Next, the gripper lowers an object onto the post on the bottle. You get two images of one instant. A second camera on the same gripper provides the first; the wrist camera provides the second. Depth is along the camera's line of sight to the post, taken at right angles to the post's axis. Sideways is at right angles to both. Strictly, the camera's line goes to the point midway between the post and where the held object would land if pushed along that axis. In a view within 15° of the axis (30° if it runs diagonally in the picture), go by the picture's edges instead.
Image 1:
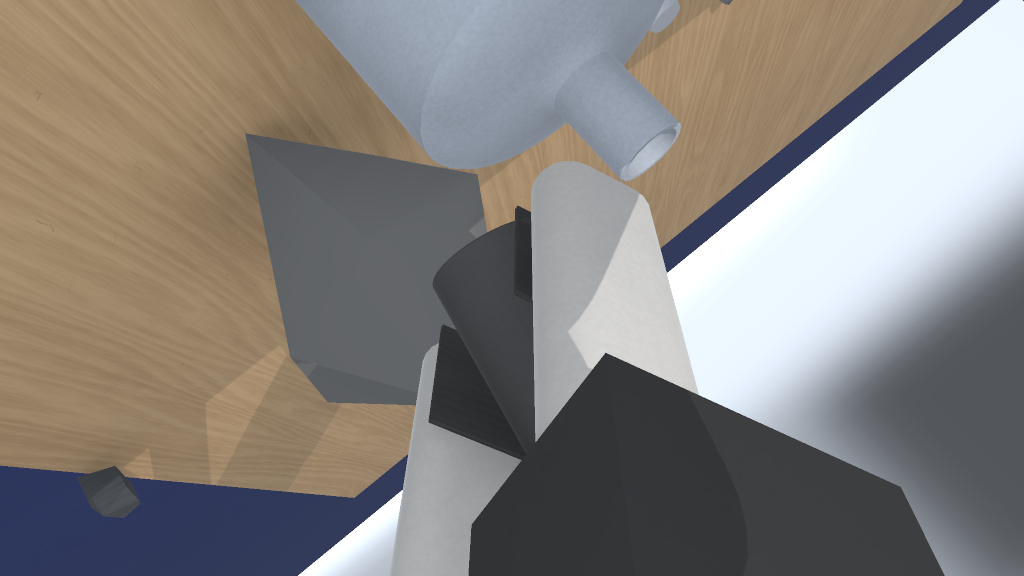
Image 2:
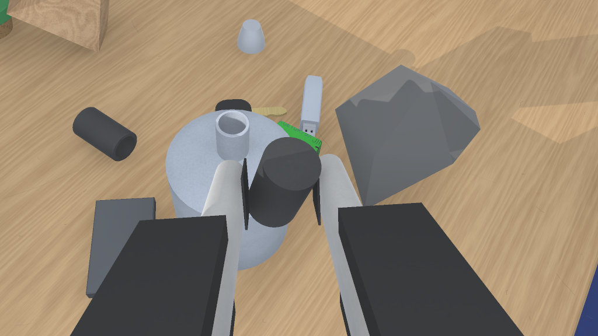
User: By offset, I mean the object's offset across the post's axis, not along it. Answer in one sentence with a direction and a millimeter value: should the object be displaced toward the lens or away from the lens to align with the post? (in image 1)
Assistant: It should be displaced 30.5 mm away from the lens.

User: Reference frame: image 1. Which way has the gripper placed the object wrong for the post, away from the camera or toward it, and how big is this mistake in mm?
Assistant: Toward the camera, 30.5 mm.
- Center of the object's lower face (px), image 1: (489, 254)
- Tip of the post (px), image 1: (651, 153)
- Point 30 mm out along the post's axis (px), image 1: (767, 274)
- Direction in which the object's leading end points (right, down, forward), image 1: [-0.49, -0.83, 0.25]
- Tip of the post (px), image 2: (232, 123)
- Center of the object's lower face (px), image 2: (272, 203)
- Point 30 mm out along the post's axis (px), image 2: (231, 73)
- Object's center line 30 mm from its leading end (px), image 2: (291, 165)
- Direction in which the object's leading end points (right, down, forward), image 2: [-0.25, 0.47, 0.84]
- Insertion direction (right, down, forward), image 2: [-0.10, 0.54, 0.83]
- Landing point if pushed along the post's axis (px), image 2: (271, 207)
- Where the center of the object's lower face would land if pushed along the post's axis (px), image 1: (475, 237)
